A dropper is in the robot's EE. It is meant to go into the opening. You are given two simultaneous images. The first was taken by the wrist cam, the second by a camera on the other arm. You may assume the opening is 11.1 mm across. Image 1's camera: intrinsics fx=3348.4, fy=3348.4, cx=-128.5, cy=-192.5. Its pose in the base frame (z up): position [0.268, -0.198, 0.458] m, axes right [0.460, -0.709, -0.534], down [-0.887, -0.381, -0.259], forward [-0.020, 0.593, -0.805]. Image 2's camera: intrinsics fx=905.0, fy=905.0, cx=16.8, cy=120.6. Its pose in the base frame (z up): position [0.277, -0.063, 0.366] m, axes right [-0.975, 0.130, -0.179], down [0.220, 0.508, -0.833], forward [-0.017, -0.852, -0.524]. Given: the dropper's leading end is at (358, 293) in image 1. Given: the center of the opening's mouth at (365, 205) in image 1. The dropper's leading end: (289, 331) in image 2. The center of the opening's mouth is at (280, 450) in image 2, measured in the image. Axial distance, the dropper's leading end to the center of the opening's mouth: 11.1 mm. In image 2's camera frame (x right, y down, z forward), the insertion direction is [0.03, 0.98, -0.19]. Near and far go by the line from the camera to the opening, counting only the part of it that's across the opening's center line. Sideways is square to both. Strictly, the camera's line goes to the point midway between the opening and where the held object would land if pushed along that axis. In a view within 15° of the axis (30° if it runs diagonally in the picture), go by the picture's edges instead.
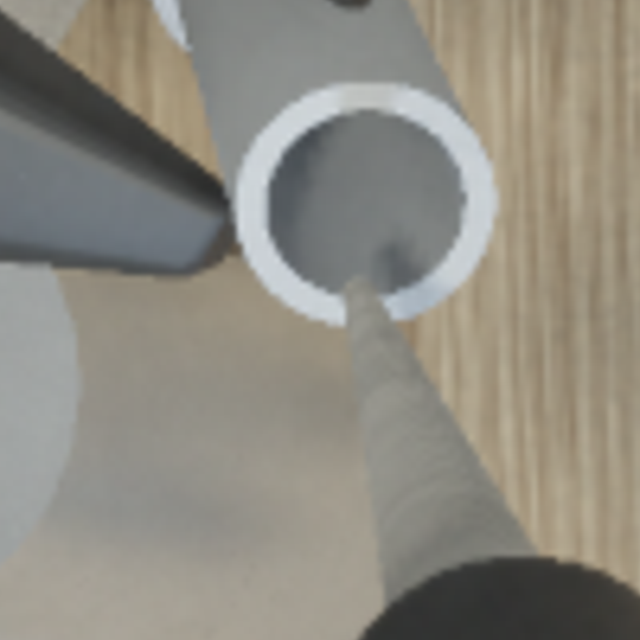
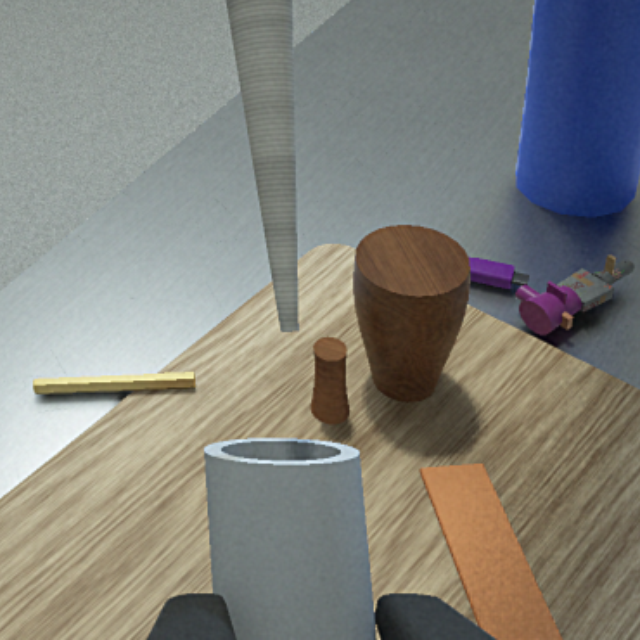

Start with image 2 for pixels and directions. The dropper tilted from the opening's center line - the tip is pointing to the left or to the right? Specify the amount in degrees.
Right, 0.8°

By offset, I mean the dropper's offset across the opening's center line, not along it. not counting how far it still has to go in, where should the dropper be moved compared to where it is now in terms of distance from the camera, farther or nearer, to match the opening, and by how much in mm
farther, 1 mm

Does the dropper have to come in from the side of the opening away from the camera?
No

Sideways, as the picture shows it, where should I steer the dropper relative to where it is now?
Further left

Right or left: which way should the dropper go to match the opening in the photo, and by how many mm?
Left, 2 mm
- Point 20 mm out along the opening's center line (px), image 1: (419, 348)
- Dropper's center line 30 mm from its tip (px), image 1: (448, 542)
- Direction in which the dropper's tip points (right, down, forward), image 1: [0.01, -0.22, 0.98]
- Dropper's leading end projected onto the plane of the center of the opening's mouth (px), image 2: (299, 452)
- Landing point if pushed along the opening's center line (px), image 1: (332, 217)
